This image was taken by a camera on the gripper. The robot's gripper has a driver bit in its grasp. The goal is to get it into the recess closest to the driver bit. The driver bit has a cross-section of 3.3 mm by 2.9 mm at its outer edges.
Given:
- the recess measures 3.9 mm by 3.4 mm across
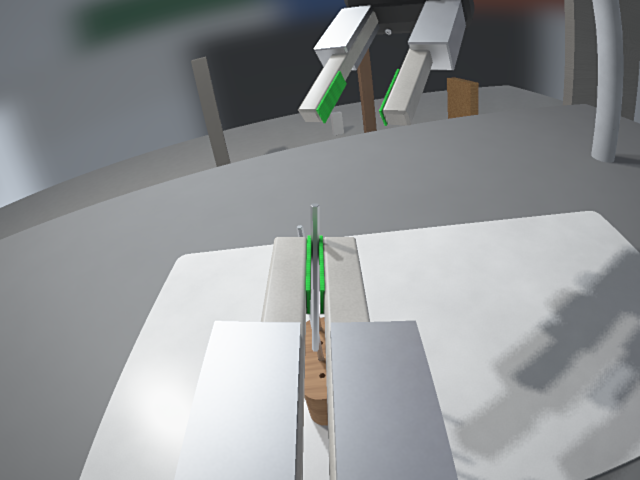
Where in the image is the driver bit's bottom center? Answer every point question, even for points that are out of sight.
(315, 349)
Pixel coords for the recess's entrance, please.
(322, 375)
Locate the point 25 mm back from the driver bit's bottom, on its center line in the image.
(315, 311)
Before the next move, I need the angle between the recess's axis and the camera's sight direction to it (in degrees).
37
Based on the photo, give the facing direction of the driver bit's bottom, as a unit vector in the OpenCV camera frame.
[0.00, 0.85, 0.53]
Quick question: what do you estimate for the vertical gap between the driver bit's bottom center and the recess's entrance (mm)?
27.0
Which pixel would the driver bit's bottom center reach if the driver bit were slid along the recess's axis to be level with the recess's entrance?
(322, 381)
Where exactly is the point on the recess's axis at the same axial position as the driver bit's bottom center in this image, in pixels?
(315, 343)
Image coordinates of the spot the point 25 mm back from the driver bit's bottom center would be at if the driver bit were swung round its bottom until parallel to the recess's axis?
(307, 312)
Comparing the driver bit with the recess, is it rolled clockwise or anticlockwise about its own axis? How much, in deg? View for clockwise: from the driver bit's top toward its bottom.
Can't tell exactly from this view: somewhere between 21° clockwise and 27° anticlockwise. I'd look again from closer, or from another side.
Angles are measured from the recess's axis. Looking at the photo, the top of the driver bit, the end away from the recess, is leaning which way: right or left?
right
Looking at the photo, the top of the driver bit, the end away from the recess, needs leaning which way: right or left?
left
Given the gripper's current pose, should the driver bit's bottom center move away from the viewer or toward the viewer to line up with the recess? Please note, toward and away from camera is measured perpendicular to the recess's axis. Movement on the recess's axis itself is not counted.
away
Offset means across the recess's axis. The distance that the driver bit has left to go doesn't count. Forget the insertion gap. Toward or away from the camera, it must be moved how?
Away from the camera
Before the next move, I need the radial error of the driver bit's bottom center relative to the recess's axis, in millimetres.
3.8
